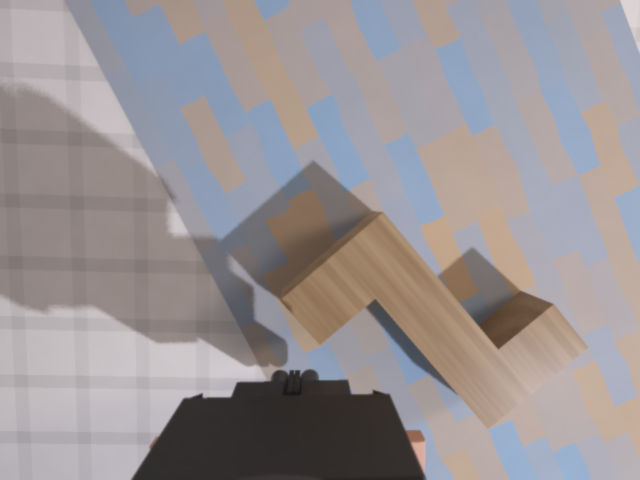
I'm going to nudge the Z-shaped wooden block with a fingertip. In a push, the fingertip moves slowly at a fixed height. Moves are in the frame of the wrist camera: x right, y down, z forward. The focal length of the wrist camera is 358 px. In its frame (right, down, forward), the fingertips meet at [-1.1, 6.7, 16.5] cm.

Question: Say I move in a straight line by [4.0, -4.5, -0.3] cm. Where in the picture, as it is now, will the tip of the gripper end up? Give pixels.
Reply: [383, 287]

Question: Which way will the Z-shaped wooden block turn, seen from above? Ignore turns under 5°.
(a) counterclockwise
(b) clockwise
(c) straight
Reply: b

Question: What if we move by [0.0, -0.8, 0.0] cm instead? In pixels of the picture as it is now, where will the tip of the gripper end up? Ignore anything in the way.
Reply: [295, 367]
